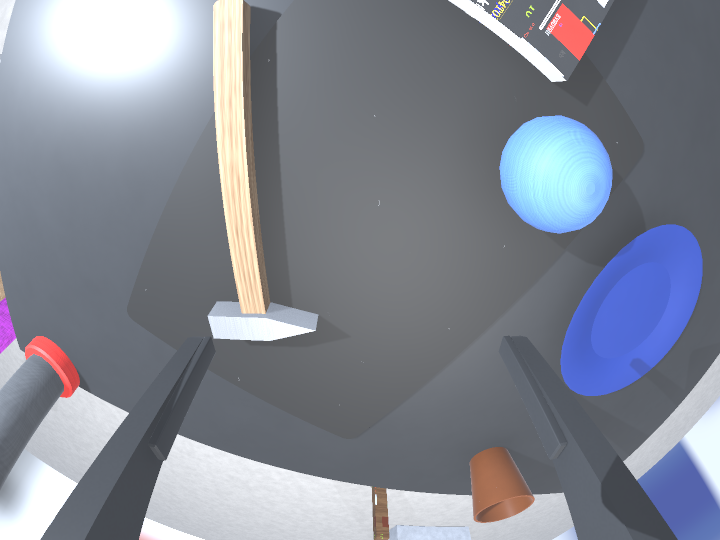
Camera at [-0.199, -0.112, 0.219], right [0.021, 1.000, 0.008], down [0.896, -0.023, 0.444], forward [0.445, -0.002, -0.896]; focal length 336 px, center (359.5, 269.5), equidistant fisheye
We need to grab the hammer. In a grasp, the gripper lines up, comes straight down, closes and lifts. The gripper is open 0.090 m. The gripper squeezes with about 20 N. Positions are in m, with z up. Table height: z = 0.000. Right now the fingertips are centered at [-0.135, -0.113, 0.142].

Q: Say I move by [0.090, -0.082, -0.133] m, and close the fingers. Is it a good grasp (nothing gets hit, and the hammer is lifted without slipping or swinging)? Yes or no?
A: No

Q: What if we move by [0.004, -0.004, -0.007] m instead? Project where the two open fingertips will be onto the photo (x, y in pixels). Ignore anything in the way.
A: [214, 340] and [481, 340]
